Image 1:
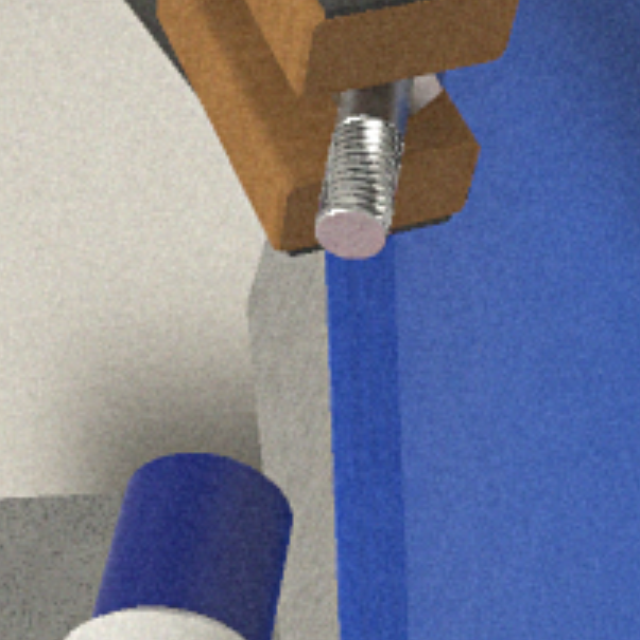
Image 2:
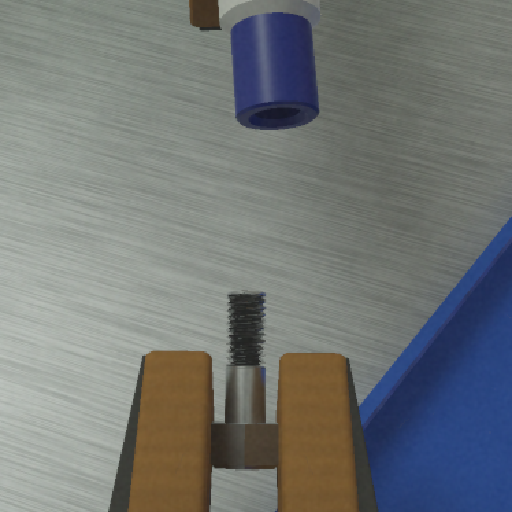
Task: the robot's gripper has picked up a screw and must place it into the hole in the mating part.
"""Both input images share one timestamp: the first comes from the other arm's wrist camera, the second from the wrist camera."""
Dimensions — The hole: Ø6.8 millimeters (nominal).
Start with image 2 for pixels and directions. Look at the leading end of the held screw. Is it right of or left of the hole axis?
left
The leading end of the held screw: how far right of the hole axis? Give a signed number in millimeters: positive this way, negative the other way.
-6.4
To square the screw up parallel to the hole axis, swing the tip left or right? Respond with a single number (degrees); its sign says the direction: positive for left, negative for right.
4
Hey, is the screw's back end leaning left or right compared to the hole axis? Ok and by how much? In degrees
left, 4 degrees
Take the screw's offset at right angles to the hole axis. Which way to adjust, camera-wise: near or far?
Near.
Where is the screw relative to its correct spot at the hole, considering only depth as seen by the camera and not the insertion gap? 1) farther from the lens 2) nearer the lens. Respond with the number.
1
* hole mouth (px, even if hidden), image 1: x=209, y=505
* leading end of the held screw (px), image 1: x=350, y=235
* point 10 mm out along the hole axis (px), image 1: x=231, y=405
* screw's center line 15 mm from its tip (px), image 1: x=374, y=106
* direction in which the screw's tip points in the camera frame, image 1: [-0.21, 0.75, -0.62]
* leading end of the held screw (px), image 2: x=246, y=292
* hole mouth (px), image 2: x=277, y=117
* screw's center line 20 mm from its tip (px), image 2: x=244, y=435
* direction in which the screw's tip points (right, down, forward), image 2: [0.01, -0.97, 0.25]
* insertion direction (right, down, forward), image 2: [-0.06, -0.97, 0.25]
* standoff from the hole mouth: 24.5 mm
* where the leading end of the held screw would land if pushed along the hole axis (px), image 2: x=236, y=134
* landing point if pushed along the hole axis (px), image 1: x=308, y=468
